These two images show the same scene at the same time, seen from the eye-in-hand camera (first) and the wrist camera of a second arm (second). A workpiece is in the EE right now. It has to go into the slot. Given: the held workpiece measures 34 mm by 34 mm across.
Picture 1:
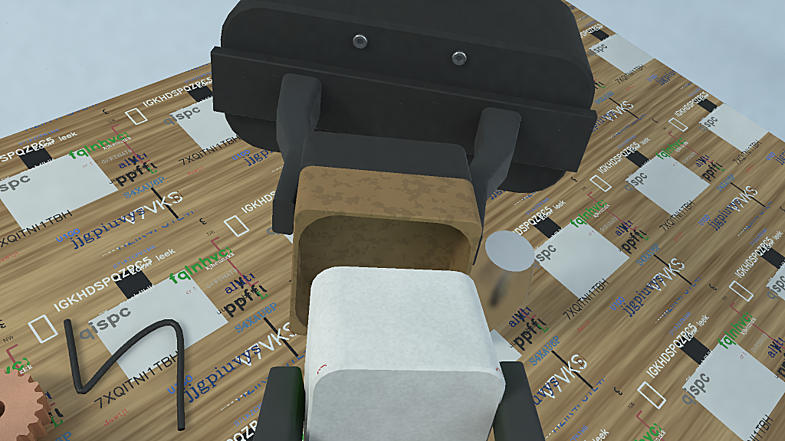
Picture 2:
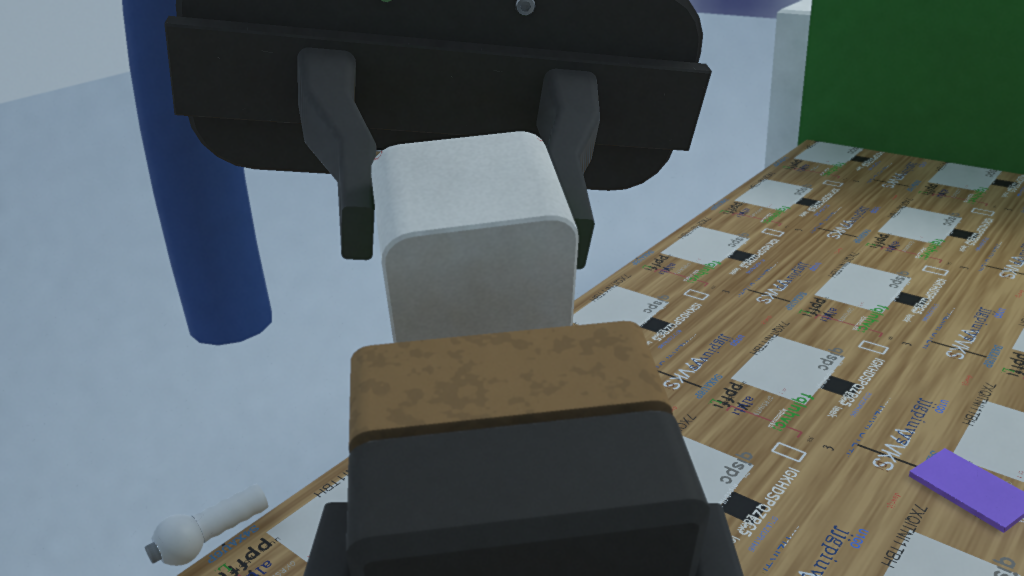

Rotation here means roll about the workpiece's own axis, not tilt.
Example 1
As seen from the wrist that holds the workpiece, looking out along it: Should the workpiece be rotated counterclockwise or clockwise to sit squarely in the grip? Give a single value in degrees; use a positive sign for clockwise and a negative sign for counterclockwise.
-8.7

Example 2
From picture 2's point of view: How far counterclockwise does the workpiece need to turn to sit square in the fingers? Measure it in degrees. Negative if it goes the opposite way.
-8.7

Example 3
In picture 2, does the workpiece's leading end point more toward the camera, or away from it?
Toward

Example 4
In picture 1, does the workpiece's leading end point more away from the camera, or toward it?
Away
